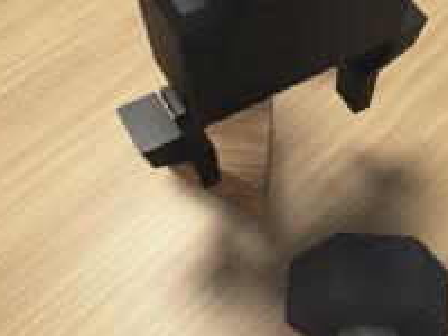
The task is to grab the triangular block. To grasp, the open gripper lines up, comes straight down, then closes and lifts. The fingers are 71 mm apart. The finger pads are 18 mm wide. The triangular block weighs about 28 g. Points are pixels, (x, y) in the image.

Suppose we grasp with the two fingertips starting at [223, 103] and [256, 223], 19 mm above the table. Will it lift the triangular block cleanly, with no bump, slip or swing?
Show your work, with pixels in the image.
Way in: clear.
The fingers overlap it by 14 mm from their tips.
Width at the pads: 47 mm
Once gripped, the pads press on it about 5° from head-on.
Weight: about 28 g
Center of mass: [233, 157], 8 mm horizontally from the middle of where it's gripped
The pads can hold that.
Answer: Yes
